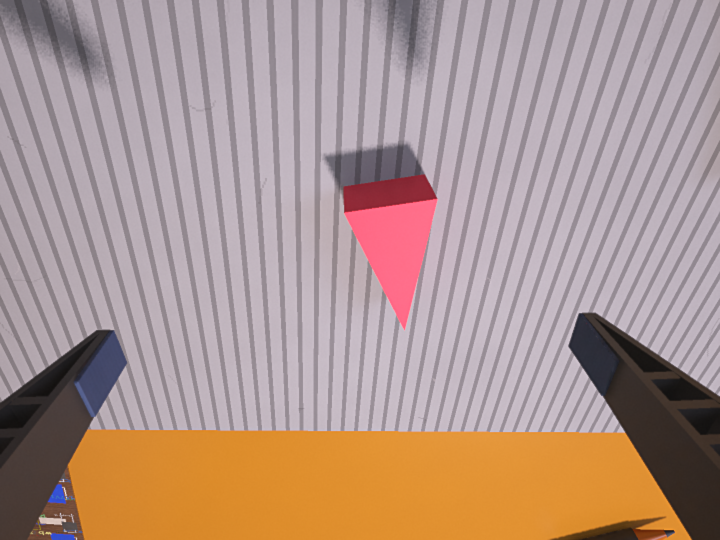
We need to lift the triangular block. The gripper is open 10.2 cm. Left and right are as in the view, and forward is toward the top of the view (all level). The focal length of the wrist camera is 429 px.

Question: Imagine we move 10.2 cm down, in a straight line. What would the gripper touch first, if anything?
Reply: The table

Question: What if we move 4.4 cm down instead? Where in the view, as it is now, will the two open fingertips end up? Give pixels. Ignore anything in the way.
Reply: (182, 250) and (508, 240)

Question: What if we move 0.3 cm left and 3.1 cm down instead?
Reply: (158, 272) and (513, 261)

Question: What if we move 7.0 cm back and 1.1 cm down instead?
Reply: (197, 483) and (503, 470)
